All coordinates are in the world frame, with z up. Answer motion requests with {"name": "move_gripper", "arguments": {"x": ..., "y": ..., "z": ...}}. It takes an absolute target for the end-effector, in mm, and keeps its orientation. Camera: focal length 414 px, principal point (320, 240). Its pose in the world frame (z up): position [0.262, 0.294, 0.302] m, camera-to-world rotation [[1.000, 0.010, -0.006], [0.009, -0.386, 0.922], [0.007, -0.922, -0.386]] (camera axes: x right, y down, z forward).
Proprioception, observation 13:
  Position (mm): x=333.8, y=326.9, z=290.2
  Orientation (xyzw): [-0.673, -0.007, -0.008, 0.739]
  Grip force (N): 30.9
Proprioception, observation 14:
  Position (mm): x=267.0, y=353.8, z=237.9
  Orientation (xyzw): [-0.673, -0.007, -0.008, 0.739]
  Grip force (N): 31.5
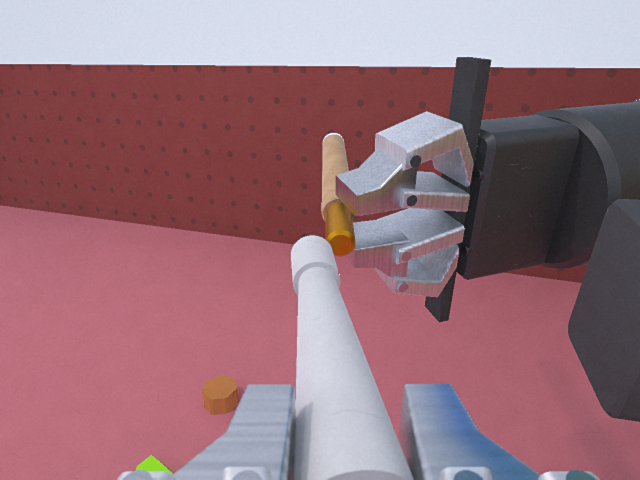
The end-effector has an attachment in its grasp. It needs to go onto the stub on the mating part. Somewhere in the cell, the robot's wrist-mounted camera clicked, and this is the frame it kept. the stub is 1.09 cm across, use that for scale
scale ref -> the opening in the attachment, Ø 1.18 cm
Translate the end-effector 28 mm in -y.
{"name": "move_gripper", "arguments": {"x": 267.0, "y": 325.8, "z": 237.9}}
